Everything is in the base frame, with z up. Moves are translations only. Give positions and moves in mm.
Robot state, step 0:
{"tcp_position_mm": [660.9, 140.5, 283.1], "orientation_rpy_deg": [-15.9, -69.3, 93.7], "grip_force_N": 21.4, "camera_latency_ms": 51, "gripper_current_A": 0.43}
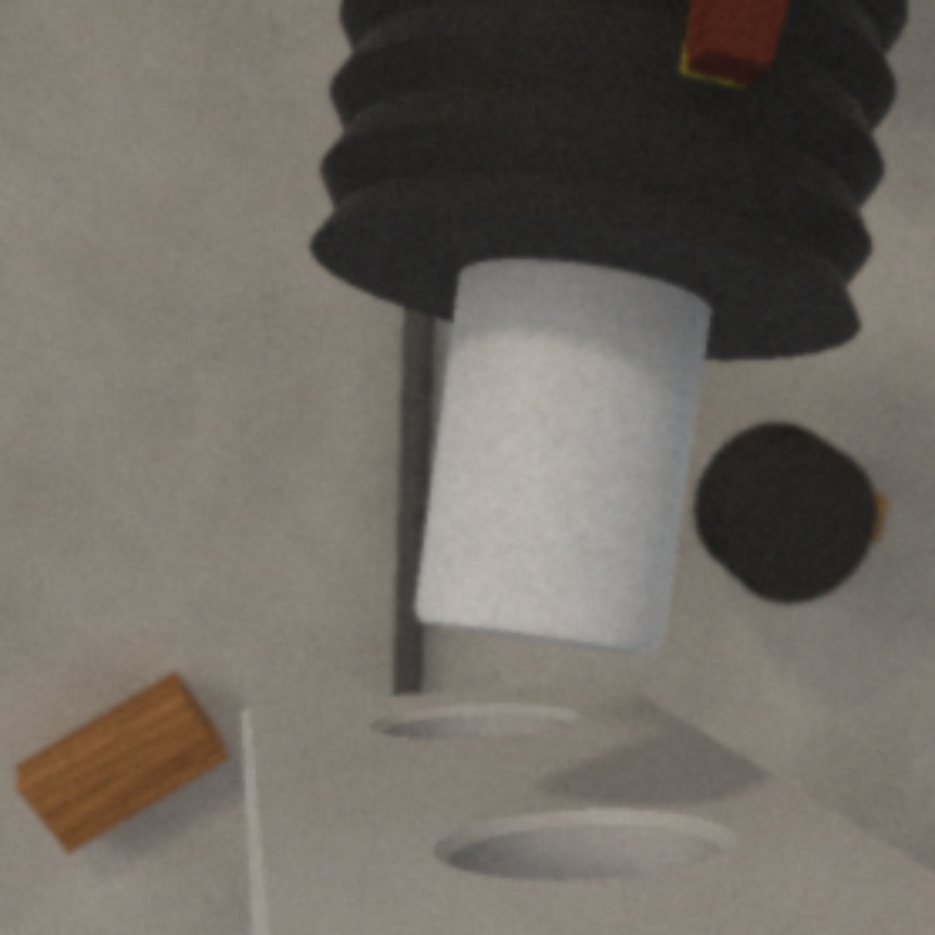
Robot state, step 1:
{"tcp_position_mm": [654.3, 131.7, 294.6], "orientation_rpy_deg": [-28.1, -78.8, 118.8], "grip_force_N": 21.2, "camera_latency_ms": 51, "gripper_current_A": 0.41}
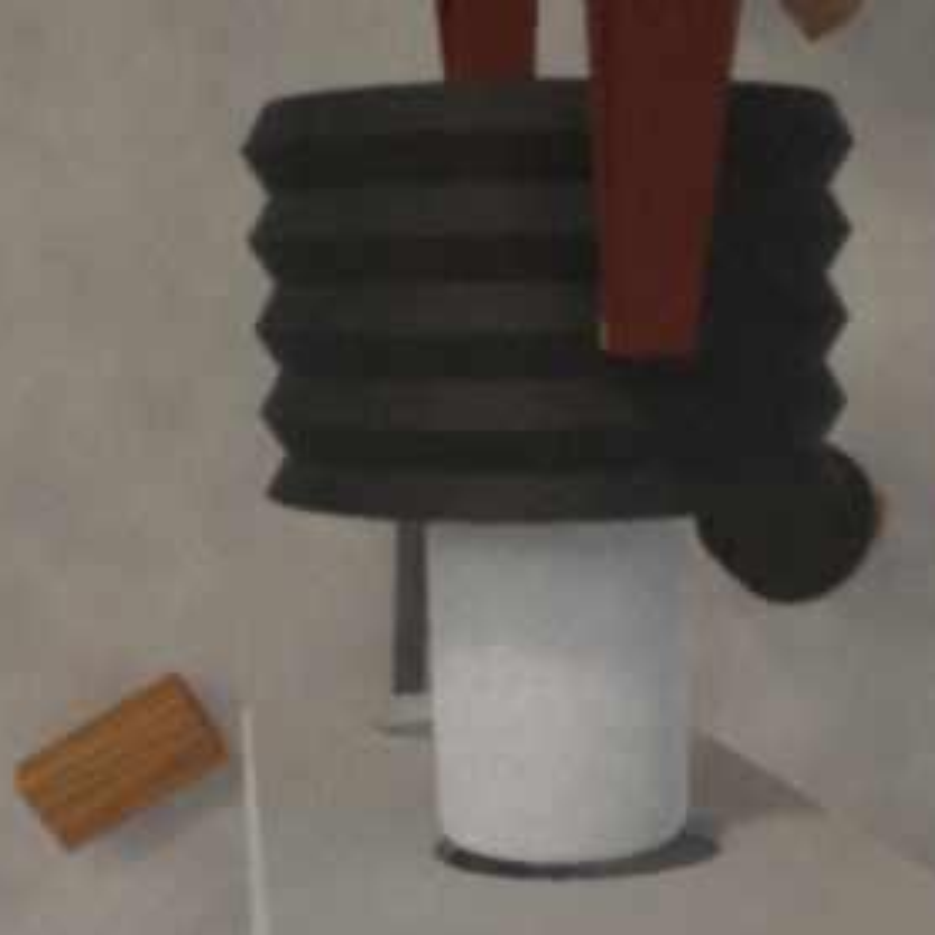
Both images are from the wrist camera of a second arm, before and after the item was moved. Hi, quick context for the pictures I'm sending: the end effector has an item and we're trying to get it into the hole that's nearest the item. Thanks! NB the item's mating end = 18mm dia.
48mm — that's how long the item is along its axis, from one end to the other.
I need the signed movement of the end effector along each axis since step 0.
[-6.6, -8.8, 11.5]
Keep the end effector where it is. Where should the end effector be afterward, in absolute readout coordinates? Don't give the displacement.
[654.3, 131.7, 294.6]
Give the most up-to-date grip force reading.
21.2 N
